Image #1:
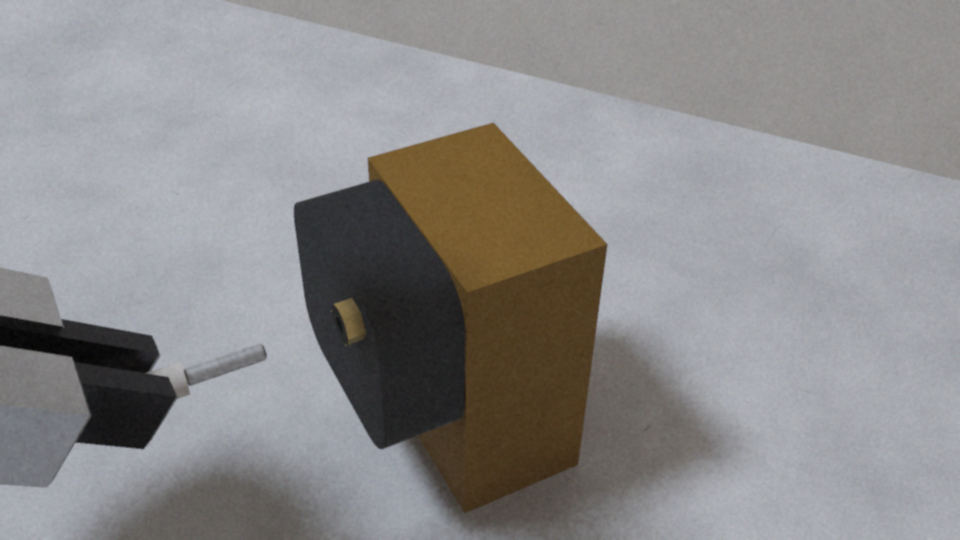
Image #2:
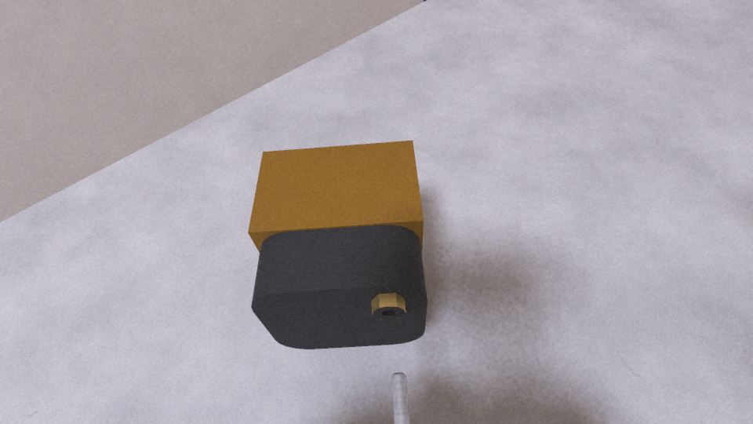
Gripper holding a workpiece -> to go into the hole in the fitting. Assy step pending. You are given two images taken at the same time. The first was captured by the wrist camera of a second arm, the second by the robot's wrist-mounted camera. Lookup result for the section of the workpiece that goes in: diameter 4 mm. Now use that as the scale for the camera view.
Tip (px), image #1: [265, 351]
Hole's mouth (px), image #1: [339, 324]
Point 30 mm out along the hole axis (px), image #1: [212, 368]
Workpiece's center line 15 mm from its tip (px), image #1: [198, 373]
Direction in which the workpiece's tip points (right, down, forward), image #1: [0.89, -0.30, 0.35]
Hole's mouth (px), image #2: [388, 313]
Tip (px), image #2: [398, 373]
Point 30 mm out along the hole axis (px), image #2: [395, 422]
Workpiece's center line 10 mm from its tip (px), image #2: [401, 414]
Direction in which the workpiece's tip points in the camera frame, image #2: [-0.03, -0.80, 0.60]
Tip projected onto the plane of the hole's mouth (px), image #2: [394, 310]
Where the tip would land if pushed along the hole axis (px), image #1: [342, 324]
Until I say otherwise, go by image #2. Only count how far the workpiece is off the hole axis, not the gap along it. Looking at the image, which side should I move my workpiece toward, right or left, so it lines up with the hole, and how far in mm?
Left, 1.7 mm
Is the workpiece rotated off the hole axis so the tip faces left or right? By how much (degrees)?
0°
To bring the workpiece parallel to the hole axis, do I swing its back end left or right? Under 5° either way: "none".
none
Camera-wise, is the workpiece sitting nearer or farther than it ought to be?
nearer
